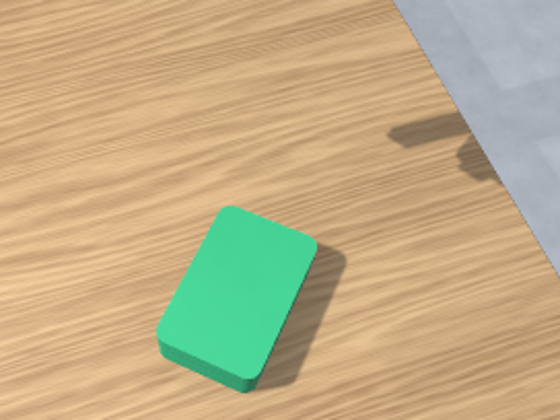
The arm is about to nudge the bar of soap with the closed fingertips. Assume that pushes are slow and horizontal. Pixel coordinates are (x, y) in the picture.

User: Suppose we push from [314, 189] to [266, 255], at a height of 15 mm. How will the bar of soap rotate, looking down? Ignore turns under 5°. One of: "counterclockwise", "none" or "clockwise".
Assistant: none
